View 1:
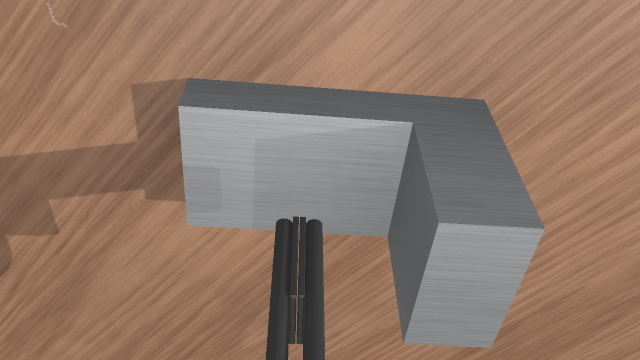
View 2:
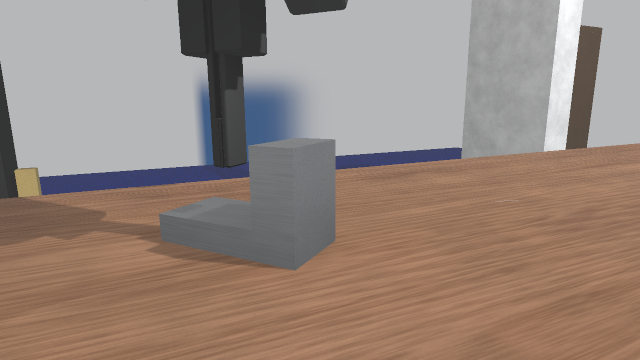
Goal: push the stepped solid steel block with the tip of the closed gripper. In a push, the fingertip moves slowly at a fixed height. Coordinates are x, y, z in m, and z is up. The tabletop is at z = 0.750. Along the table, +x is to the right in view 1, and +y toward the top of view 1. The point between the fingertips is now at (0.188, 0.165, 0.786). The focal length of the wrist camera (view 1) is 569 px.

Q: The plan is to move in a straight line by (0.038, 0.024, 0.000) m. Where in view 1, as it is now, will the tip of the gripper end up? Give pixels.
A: (491, 148)

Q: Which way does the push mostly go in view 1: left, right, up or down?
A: right

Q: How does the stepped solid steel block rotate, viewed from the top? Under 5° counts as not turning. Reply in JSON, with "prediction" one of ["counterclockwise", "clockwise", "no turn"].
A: {"prediction": "clockwise"}

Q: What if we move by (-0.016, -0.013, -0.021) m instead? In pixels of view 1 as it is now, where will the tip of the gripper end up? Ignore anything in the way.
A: (241, 219)

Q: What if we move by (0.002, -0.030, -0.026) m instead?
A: (310, 254)

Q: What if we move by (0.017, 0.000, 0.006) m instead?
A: (376, 259)
